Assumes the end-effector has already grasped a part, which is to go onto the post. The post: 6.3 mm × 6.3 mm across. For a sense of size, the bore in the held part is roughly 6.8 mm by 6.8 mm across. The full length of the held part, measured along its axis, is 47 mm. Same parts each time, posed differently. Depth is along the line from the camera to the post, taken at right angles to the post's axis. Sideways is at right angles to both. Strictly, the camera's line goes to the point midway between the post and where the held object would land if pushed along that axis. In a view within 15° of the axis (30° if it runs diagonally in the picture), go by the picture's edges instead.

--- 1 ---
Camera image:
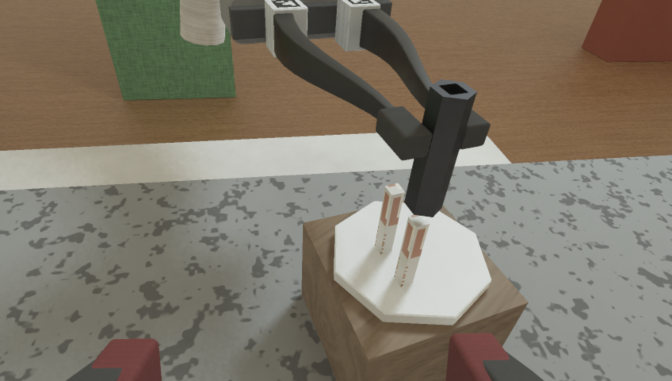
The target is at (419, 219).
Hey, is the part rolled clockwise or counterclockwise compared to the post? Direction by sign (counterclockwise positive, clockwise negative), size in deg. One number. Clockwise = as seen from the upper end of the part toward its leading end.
0.0
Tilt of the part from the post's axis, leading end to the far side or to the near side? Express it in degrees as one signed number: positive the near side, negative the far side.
0.0
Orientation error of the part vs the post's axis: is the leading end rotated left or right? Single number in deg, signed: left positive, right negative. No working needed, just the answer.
0.0
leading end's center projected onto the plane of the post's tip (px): (419, 219)

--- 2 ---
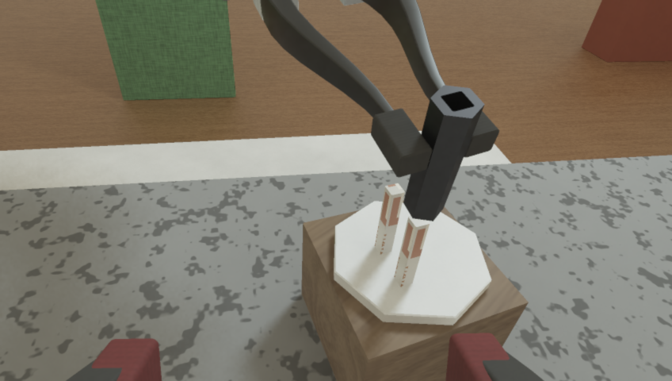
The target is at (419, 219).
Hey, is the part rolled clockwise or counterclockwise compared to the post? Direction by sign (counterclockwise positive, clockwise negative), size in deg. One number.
0.0
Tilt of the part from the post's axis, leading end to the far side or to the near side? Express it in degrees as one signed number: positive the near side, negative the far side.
-12.8
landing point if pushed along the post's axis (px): (416, 232)

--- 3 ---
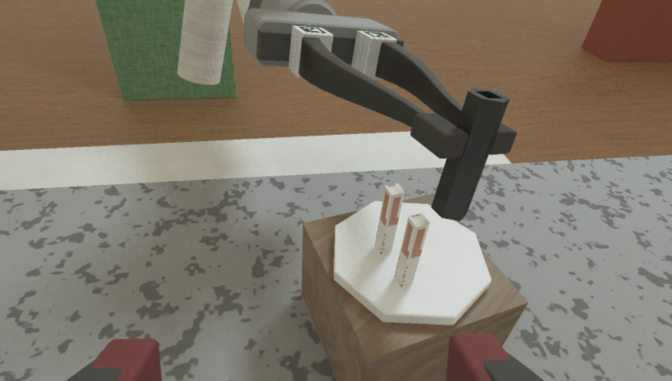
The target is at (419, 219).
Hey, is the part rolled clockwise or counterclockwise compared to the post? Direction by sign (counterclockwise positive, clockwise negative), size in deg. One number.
1.1
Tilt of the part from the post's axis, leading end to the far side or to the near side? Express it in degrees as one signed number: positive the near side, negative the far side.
9.3
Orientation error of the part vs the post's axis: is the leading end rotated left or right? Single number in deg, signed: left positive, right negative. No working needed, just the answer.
1.5
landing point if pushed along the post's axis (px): (447, 215)

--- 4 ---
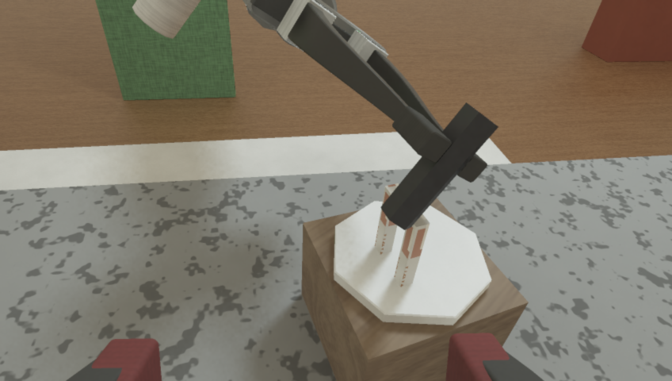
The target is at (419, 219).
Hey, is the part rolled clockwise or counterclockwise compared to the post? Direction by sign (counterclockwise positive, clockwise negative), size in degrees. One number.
-1.1
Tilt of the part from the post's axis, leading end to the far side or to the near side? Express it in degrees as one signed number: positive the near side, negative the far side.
22.3
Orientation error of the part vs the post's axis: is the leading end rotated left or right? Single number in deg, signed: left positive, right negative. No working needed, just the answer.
25.6
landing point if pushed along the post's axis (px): (393, 225)

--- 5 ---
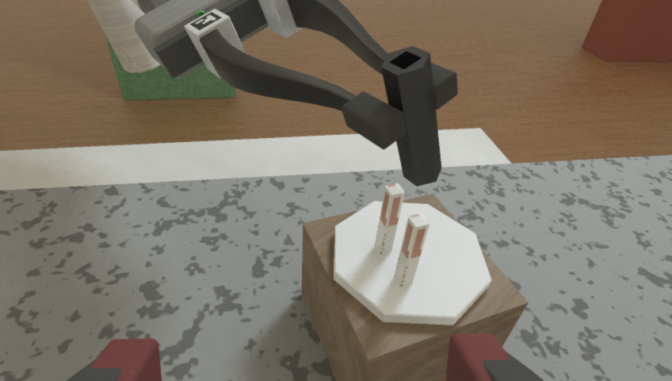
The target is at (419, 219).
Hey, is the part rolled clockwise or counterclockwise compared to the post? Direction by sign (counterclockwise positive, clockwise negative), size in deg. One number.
12.6
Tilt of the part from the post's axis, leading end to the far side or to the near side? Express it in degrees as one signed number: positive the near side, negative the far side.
-14.4
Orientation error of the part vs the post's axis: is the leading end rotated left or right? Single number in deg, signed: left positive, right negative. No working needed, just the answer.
-14.8
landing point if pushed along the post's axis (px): (413, 211)

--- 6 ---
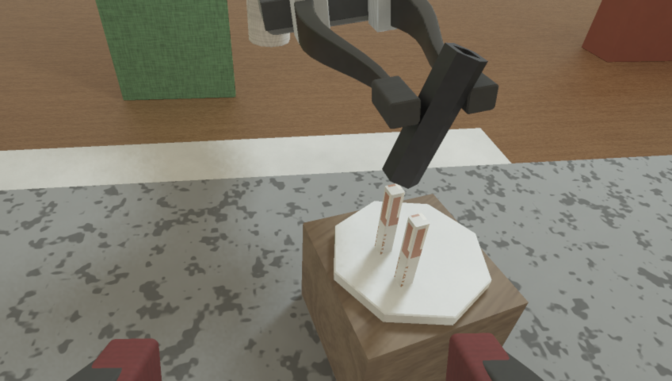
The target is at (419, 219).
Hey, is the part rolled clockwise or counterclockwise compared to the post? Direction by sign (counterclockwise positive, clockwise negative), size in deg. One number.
-3.2
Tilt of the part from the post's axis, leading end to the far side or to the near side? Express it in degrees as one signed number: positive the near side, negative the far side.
9.1
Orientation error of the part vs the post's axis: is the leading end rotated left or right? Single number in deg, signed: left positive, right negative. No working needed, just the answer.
14.4
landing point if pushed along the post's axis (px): (391, 215)
